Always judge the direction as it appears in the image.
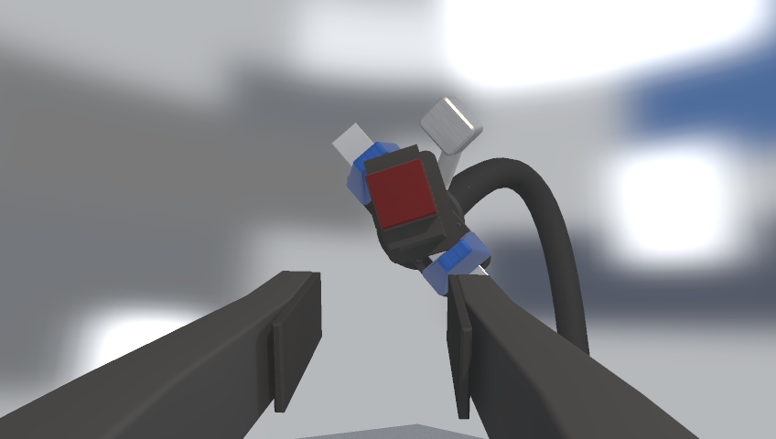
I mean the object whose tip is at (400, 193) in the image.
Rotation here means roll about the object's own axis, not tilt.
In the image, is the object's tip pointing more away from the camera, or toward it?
Toward
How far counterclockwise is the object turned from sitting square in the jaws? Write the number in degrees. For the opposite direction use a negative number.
-24
